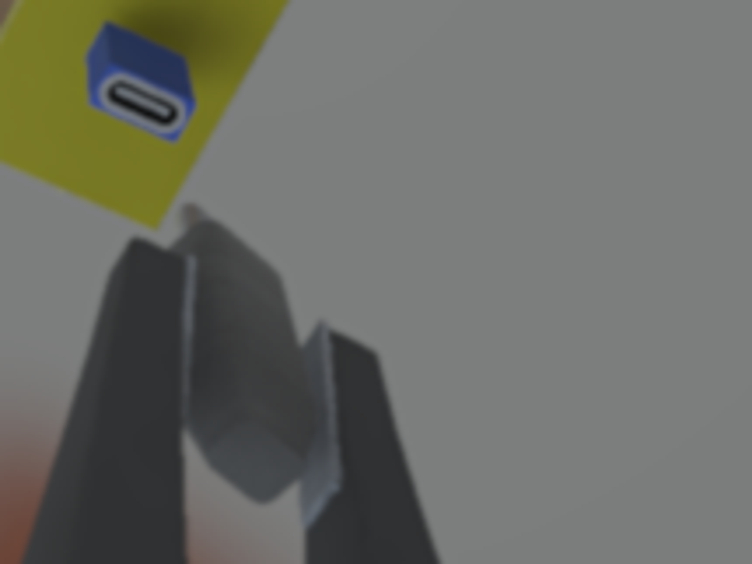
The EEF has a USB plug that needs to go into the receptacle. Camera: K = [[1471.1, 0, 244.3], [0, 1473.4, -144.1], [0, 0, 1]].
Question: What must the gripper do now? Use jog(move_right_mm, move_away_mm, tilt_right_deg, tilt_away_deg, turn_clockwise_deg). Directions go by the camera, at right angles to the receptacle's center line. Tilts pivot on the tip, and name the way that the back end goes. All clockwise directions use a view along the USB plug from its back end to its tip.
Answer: jog(-4.4, -0.9, 0, -3, -17)
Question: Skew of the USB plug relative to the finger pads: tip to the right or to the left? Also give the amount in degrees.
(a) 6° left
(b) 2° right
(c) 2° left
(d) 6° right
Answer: a
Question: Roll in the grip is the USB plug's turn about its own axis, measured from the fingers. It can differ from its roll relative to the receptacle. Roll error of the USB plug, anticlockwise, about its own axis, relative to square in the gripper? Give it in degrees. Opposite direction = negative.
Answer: -17
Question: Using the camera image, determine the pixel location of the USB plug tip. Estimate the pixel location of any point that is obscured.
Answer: (210, 231)
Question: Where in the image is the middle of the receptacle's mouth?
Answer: (142, 103)
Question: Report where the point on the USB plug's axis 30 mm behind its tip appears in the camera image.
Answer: (252, 445)
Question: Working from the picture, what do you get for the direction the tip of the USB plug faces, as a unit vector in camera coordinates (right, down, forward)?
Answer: [-0.13, -0.29, 0.95]
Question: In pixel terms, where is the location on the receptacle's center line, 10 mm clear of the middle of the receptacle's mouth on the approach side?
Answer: (148, 142)
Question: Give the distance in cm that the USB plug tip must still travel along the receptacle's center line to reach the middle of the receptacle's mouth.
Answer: 2.9 cm
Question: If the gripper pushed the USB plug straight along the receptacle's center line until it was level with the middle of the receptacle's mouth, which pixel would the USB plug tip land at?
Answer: (182, 103)
